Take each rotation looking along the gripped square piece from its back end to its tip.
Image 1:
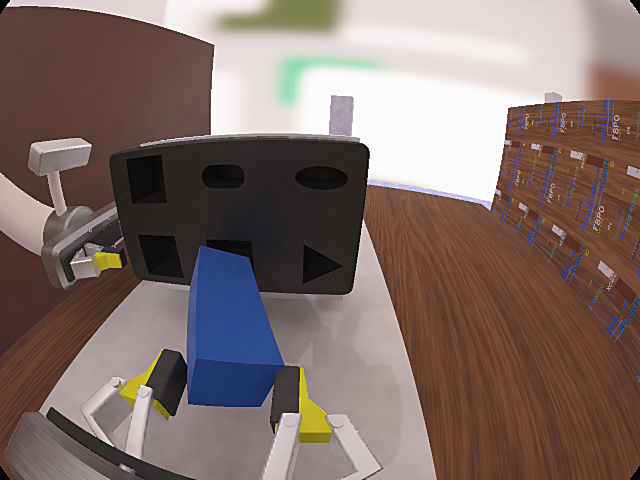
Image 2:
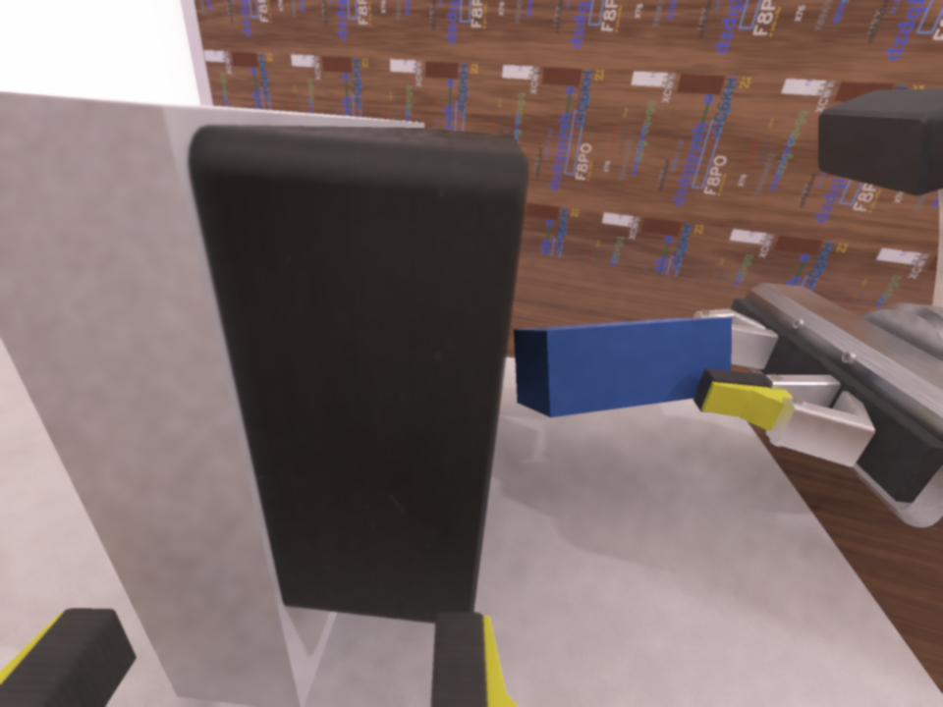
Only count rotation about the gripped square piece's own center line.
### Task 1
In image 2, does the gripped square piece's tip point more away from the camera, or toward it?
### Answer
Toward
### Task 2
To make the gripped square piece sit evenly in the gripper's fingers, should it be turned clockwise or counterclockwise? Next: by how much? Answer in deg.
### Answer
Counterclockwise, 23.5 degrees
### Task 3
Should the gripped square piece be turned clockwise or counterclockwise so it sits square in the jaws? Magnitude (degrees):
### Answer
Counterclockwise, 23.5 degrees
